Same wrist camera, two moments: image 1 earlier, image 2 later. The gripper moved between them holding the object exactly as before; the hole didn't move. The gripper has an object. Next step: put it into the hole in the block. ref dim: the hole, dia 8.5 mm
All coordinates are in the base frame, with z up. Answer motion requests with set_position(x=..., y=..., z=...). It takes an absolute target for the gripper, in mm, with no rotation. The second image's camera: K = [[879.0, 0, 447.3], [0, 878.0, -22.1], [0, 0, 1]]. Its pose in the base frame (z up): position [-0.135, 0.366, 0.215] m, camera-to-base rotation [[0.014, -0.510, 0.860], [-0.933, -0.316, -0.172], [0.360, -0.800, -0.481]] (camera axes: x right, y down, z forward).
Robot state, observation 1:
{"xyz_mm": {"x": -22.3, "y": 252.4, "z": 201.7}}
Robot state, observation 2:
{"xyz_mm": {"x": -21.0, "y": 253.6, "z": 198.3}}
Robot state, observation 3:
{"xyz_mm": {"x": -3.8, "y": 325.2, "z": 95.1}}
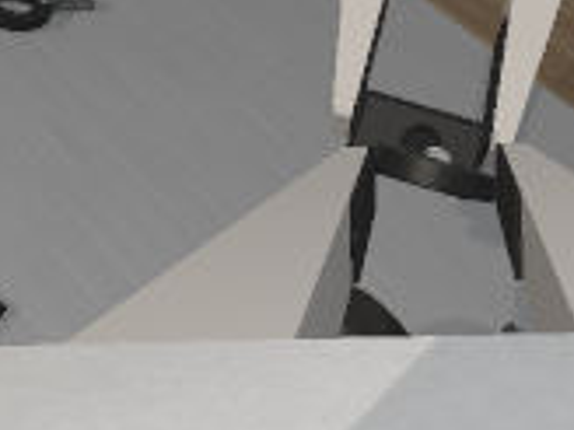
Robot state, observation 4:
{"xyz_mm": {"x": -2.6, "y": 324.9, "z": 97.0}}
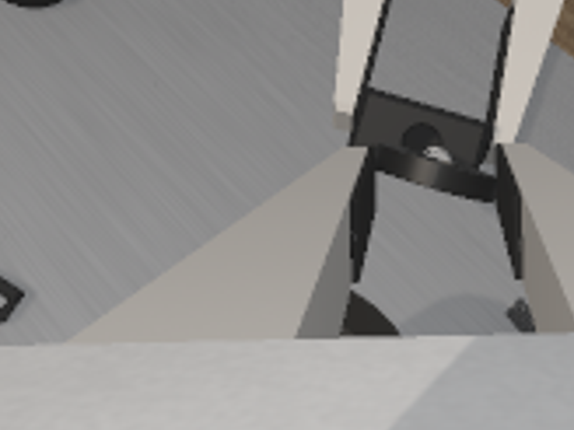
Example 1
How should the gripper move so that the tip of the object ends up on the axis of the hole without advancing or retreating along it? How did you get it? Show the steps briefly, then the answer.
Now at {"x": -2.6, "y": 324.9, "z": 97.0}
Move by {"x": 2.8, "y": 4.4, "z": 2.1}
x: -2.6 + 2.8 = 0.2
y: 324.9 + 4.4 = 329.3
z: 97.0 + 2.1 = 99.1
=> set_position(x=0.2, y=329.3, z=99.1)

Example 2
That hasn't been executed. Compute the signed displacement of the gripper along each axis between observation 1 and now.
{"x": 19.7, "y": 72.5, "z": -104.7}

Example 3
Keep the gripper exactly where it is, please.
set_position(x=-2.6, y=324.9, z=97.0)
